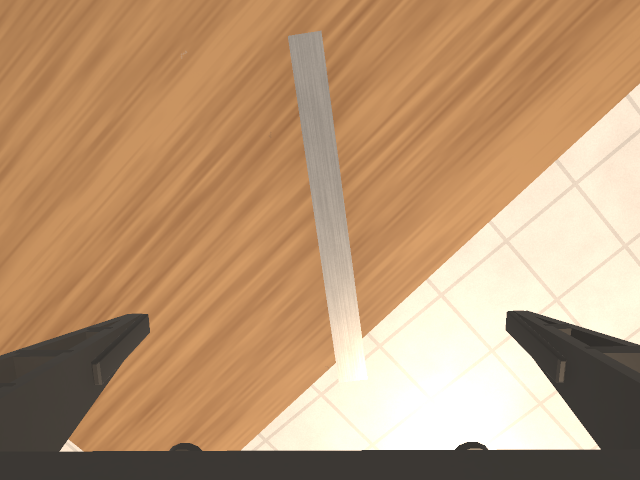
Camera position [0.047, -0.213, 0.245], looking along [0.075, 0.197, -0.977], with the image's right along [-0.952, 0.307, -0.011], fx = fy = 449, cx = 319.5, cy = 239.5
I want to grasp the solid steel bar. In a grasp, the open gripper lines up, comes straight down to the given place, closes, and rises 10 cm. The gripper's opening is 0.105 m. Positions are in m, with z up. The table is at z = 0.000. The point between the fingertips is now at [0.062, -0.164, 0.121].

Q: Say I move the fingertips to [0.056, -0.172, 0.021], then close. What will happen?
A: The fingers miss it, and close on air.

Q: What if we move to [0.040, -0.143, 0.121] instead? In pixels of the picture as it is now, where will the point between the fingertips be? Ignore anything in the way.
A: [419, 362]
